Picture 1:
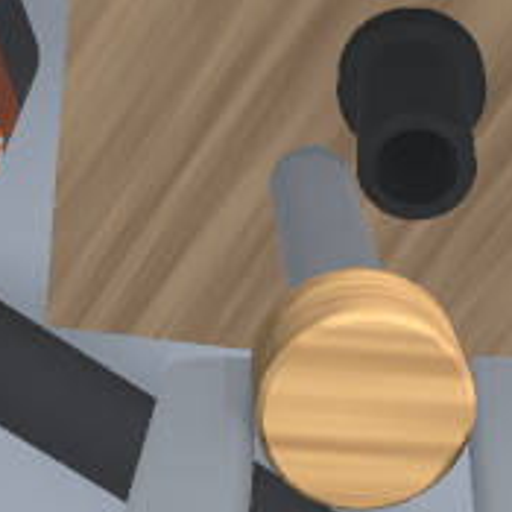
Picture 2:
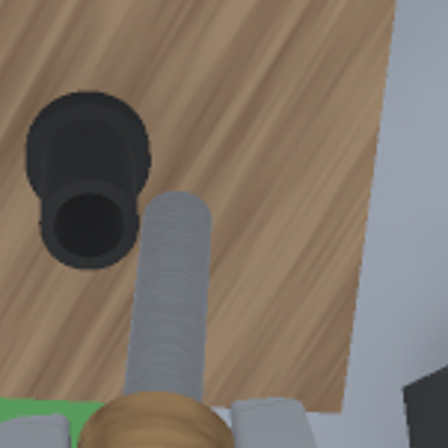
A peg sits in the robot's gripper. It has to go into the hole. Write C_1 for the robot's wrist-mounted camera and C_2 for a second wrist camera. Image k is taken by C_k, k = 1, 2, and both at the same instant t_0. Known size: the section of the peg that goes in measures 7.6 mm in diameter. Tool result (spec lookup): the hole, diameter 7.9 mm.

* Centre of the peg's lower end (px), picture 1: (310, 184)
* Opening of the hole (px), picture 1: (416, 167)
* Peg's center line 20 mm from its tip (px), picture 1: (330, 265)
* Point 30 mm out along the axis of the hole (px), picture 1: (427, 339)
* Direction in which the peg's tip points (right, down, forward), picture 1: [-0.11, -0.32, 0.94]
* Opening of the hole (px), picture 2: (89, 225)
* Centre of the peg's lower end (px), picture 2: (177, 220)
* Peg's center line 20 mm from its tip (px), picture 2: (168, 330)
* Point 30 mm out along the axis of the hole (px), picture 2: (92, 362)
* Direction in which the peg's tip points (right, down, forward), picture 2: [0.07, -0.50, 0.86]
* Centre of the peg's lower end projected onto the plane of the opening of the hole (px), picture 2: (176, 212)
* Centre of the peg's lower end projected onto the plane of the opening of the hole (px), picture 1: (310, 175)
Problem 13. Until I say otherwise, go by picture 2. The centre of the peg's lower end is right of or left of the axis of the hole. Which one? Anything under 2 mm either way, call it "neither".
Right
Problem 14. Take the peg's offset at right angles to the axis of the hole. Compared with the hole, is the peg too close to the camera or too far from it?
Too close
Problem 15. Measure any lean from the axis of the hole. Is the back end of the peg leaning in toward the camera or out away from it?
away
